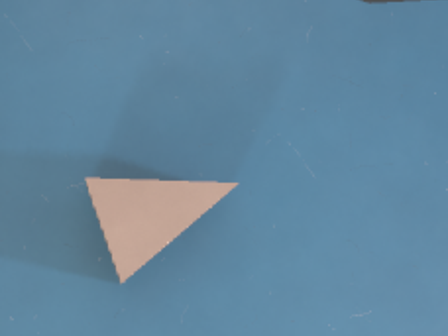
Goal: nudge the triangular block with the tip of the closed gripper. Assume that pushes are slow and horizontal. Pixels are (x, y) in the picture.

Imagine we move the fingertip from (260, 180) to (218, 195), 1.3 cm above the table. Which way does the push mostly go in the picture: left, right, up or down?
left

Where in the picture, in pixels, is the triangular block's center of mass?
(146, 218)

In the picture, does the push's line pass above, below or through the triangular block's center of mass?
Through it

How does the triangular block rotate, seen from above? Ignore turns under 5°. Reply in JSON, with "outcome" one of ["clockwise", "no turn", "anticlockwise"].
{"outcome": "no turn"}
